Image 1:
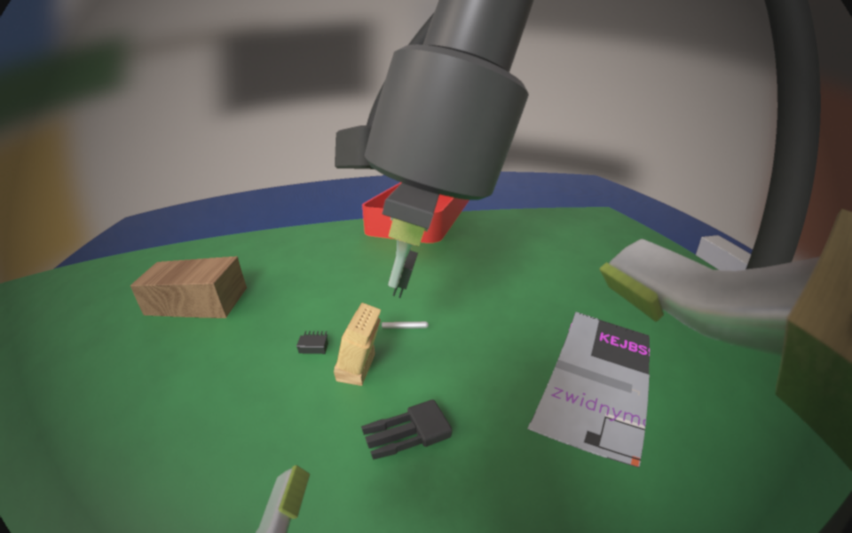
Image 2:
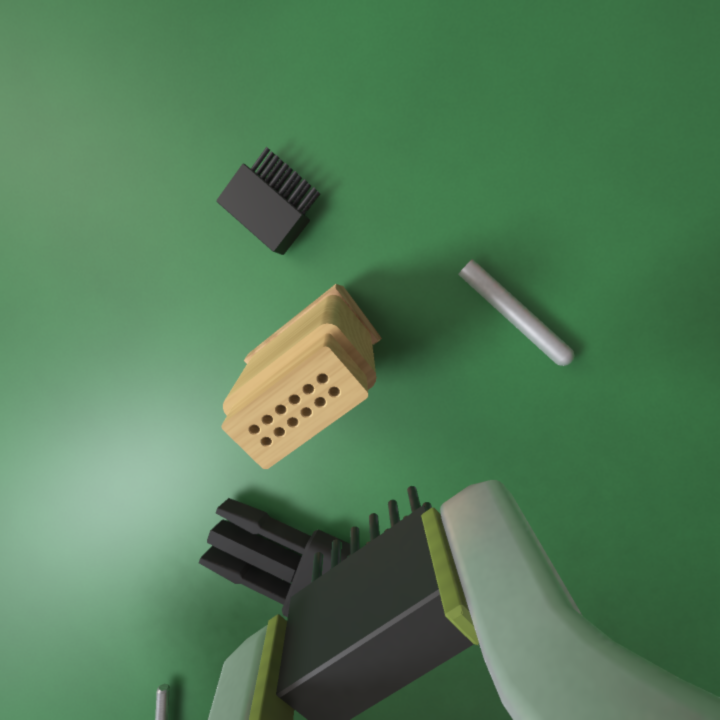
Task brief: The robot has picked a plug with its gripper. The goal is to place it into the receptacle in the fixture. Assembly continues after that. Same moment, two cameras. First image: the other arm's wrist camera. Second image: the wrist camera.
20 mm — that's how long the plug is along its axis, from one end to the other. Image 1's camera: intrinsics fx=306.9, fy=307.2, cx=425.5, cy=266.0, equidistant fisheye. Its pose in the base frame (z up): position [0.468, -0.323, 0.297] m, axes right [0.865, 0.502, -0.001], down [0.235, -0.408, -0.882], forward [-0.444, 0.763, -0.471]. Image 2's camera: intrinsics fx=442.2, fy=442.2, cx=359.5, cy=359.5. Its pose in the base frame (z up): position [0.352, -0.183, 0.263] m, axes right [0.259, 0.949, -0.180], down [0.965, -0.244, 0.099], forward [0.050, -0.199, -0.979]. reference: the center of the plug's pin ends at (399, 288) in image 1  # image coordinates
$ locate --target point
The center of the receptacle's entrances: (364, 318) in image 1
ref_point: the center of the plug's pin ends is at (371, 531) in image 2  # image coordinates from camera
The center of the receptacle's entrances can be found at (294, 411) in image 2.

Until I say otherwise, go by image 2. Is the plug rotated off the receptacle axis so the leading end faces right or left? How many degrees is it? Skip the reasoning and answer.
0°
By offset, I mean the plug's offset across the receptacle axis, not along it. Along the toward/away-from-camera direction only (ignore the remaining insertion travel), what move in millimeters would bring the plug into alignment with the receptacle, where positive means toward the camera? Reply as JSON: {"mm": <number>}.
{"mm": 5}
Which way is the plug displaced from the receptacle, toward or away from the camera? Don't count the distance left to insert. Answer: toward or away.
away
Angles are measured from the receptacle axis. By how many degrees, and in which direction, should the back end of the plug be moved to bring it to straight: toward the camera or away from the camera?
2°, away from the camera
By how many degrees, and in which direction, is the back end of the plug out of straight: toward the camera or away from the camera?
2°, toward the camera
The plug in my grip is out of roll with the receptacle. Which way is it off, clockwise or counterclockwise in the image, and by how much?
Counterclockwise, by 2°.
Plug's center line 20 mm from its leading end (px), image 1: (408, 259)
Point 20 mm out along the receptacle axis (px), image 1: (371, 294)
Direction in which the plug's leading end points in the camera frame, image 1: [-0.29, 0.84, 0.46]
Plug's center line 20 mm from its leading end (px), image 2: (381, 663)
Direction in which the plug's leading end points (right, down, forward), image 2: [-0.02, -0.31, 0.95]
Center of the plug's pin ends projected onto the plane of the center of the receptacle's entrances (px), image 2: (366, 440)
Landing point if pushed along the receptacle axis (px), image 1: (388, 320)
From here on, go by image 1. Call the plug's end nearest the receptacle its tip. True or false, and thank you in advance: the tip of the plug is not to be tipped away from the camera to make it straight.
False
